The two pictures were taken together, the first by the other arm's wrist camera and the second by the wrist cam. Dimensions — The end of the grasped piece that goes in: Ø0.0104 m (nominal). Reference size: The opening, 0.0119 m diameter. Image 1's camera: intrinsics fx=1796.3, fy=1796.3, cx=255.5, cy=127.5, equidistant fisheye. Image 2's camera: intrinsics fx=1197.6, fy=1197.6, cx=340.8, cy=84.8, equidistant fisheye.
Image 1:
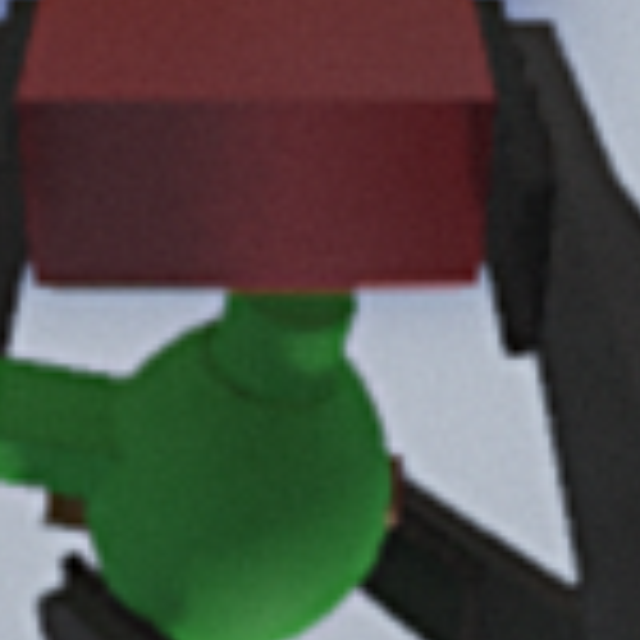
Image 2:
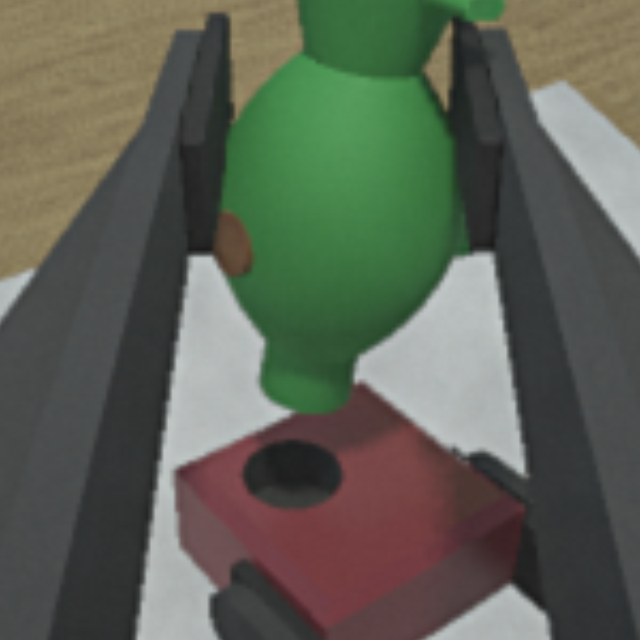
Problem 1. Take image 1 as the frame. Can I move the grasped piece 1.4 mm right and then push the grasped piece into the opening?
Not yet. Swing the grasped piece's back end 12.0 degrees right, pivoting on its tip. Then make that move, and push it straight in.

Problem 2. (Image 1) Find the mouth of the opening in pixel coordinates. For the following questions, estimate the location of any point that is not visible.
[316, 152]

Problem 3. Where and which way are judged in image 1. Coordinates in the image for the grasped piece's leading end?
[295, 288]

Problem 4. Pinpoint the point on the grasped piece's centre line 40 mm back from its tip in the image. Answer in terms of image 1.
[200, 615]

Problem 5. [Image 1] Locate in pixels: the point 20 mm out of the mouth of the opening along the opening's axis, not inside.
[311, 361]

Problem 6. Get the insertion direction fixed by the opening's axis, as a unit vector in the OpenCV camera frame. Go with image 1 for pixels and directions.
[0.00, -0.86, -0.52]

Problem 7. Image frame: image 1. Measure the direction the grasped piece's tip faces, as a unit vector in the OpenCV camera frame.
[0.21, -0.82, -0.54]

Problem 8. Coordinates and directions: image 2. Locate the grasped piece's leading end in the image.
[304, 390]

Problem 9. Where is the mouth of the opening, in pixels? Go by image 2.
[292, 473]

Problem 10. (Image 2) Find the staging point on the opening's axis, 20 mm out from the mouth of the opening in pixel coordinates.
[293, 341]

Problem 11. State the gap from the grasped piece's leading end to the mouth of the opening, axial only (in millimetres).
12.5 mm

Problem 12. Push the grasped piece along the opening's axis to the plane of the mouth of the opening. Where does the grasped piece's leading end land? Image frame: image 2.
[303, 469]

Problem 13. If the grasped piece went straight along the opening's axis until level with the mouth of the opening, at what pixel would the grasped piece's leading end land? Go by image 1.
[297, 153]

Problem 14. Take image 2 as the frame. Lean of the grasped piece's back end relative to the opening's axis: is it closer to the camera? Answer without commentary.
No

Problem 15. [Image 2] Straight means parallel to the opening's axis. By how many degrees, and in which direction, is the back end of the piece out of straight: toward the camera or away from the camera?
9.1°, away from the camera

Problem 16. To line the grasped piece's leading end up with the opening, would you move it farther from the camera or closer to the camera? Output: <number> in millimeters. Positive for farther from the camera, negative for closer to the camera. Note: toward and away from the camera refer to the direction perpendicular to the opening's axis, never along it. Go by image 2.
-0.7
